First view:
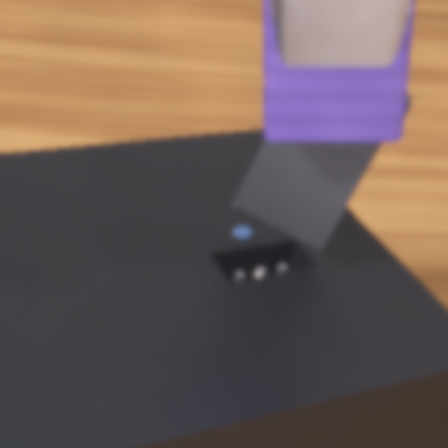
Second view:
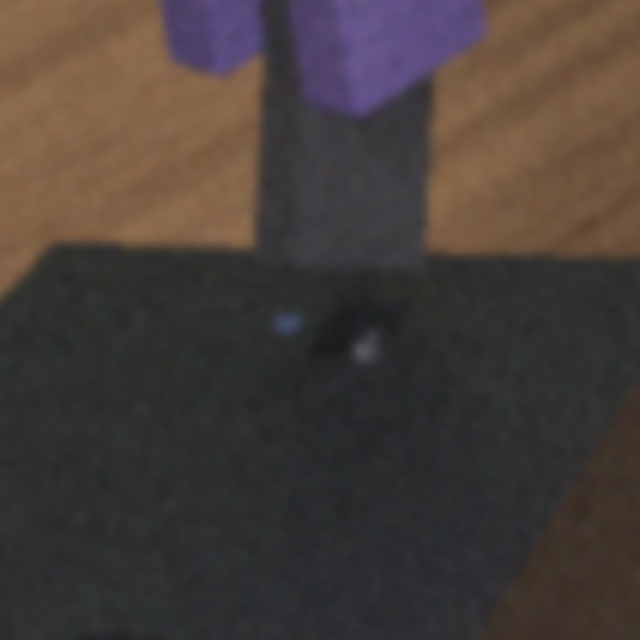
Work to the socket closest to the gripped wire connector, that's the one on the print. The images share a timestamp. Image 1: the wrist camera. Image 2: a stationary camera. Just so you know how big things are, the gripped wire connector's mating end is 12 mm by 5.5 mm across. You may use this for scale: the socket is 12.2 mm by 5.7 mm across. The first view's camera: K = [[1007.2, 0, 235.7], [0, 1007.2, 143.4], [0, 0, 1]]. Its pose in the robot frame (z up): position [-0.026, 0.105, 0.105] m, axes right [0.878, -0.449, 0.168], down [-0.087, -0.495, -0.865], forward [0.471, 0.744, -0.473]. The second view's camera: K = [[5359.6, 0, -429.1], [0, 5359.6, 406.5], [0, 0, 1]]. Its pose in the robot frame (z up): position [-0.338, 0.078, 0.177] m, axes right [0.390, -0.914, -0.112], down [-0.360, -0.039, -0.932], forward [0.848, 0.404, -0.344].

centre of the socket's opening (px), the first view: (263, 260)
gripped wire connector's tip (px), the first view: (278, 221)
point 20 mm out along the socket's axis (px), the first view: (296, 114)
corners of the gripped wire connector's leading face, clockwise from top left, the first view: (239, 190), (324, 236), (319, 253), (230, 206)
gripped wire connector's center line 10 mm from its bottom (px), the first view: (315, 152)
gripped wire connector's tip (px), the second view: (338, 268)
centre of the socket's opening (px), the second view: (360, 328)
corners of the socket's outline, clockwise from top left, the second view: (344, 299), (417, 302), (375, 358), (301, 355)
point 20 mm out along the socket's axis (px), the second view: (343, 77)
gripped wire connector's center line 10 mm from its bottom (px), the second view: (345, 137)
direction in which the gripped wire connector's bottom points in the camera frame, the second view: [-0.04, 0.99, 0.10]
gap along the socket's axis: 4.0 mm
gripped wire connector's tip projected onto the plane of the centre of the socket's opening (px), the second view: (342, 317)
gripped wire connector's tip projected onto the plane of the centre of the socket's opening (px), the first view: (272, 247)
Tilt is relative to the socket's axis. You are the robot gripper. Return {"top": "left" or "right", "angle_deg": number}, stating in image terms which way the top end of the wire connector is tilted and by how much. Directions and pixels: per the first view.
{"top": "right", "angle_deg": 15}
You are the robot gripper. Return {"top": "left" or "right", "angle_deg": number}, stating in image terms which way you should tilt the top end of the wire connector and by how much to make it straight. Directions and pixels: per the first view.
{"top": "left", "angle_deg": 15}
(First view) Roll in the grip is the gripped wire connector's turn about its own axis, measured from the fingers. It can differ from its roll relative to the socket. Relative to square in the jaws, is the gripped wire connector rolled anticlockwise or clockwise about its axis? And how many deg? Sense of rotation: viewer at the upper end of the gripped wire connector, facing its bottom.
16° clockwise
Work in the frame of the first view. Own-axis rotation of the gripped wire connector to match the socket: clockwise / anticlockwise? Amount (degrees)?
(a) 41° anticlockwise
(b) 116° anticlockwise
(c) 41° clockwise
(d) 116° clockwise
a
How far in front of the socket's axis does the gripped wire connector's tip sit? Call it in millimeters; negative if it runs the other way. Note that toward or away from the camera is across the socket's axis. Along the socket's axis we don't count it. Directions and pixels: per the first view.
-3.0
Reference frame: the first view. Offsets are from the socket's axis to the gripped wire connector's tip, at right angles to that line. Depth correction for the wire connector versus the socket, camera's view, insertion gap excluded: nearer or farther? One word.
nearer
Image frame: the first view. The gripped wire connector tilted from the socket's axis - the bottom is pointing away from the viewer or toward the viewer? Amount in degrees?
8° toward
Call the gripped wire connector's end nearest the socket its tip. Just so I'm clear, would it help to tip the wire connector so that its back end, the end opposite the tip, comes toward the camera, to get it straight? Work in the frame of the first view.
Yes
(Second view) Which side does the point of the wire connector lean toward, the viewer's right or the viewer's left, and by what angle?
The viewer's left, 7°
